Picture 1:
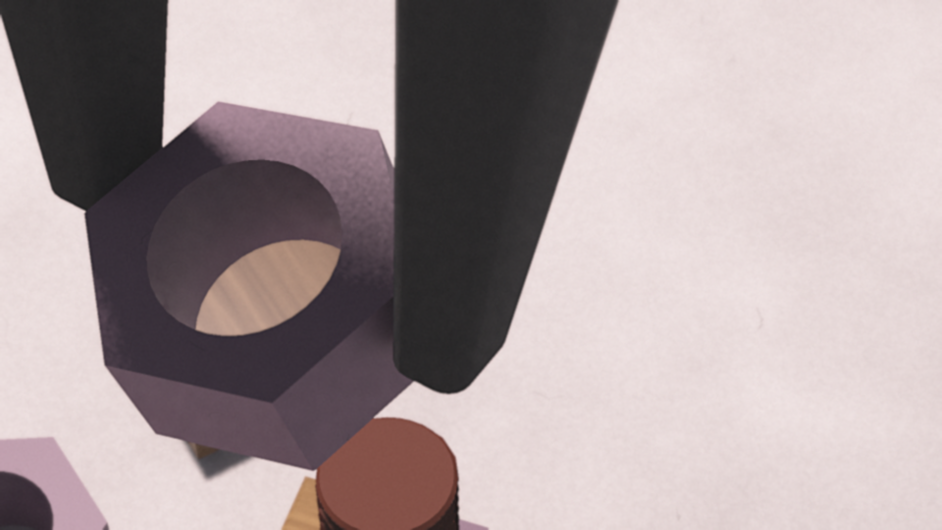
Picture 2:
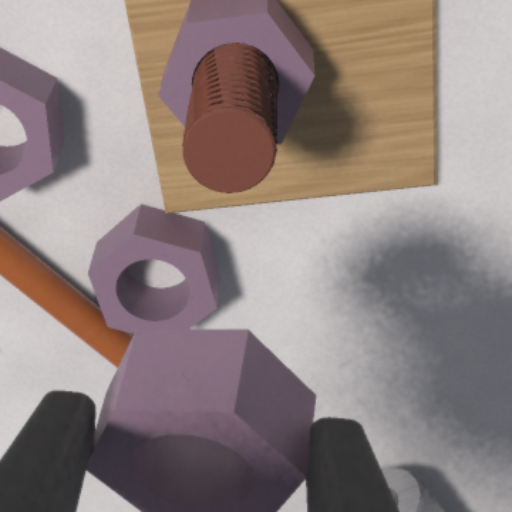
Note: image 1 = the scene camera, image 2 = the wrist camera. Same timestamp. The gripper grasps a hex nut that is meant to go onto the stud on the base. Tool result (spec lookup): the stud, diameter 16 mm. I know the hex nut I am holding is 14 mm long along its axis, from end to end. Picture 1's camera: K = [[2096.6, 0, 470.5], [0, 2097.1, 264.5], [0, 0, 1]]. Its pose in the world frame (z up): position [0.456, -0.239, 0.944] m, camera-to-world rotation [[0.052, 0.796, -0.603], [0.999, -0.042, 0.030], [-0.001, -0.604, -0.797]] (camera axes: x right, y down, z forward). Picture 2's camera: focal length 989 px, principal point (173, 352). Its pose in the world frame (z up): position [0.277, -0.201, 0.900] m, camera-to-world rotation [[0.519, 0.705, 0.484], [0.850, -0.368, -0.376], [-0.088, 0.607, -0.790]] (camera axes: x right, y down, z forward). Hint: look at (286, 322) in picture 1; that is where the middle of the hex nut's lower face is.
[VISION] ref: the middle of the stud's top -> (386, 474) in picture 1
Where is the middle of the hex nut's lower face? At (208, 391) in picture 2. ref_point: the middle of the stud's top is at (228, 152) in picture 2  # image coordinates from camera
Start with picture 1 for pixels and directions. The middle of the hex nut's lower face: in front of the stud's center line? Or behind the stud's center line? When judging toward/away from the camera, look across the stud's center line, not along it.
In front
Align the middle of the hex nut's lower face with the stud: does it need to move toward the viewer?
No
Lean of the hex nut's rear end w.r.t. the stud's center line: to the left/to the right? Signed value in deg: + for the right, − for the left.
-11.1
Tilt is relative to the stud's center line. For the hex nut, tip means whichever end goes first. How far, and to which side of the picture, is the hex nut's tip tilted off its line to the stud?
11.1° to the right
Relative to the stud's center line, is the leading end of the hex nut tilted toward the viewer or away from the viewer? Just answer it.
Away
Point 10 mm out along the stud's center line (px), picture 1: (383, 424)
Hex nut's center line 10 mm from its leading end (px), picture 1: (255, 266)
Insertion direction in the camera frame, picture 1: [0.00, 0.60, 0.80]
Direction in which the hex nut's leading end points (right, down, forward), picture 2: [0.18, -0.75, 0.64]
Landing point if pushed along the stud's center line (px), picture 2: (224, 226)
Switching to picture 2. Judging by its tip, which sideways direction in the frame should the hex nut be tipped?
Left
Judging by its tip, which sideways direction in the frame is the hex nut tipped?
Right
